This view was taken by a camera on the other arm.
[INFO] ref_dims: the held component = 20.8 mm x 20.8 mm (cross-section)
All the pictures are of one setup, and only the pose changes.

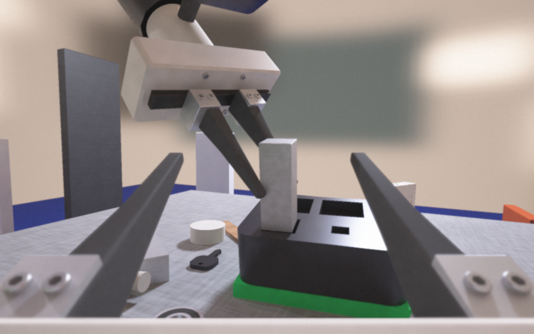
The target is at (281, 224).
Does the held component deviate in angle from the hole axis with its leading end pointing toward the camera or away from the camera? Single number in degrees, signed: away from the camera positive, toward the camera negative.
-0.1

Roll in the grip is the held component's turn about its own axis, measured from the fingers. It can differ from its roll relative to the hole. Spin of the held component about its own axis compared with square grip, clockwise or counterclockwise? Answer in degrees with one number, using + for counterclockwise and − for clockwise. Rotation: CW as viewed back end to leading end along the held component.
30.3
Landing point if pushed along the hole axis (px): (279, 225)
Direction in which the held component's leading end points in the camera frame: [0.02, 0.97, 0.23]

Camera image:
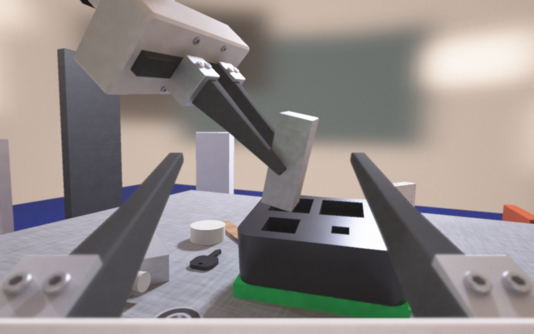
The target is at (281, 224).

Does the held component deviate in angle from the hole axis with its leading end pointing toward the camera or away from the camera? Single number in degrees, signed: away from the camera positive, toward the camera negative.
3.1

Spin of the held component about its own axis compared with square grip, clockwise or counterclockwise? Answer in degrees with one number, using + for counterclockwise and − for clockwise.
-0.1
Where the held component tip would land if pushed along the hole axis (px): (280, 227)
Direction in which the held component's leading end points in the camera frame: [-0.19, 0.94, 0.29]

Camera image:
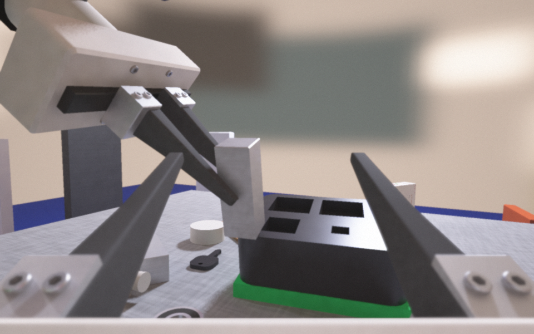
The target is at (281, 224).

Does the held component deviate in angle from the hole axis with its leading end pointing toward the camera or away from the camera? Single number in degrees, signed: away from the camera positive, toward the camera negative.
5.8

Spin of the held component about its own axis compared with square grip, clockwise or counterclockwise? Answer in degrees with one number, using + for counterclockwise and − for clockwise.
0.0
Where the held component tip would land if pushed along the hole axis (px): (245, 234)
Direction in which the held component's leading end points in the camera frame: [0.05, 0.94, 0.33]

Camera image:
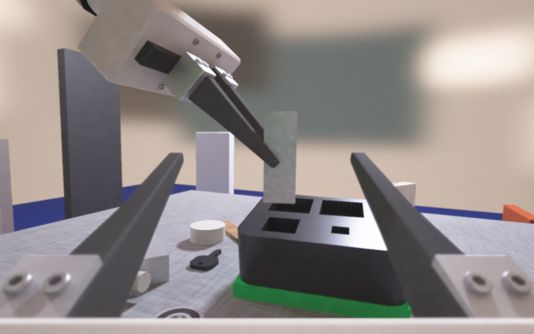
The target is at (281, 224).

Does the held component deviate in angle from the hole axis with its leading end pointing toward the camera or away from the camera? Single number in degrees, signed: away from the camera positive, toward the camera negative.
-7.2

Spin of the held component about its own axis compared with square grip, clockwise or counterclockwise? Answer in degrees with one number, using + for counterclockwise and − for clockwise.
9.7
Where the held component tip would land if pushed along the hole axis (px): (280, 224)
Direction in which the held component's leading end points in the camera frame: [-0.01, 0.99, 0.11]

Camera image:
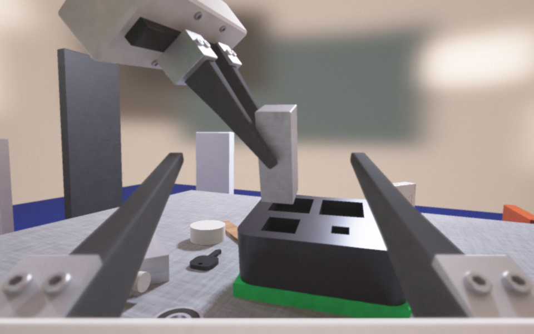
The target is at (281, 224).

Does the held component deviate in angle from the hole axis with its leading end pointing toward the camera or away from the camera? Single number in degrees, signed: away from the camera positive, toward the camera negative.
8.8

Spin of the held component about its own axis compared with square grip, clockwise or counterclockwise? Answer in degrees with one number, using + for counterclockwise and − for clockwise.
0.0
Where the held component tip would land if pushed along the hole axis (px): (280, 226)
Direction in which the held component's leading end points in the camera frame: [0.06, 0.92, 0.38]

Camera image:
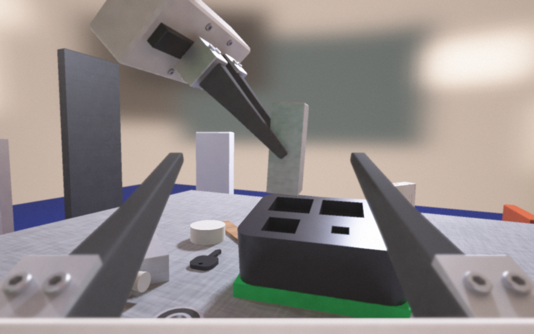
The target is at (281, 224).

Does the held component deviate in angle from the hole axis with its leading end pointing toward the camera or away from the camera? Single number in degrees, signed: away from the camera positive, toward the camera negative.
-6.1

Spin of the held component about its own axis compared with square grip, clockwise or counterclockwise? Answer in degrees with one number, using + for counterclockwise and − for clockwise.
0.0
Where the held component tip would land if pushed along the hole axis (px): (285, 224)
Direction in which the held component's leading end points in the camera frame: [-0.06, 0.99, 0.13]
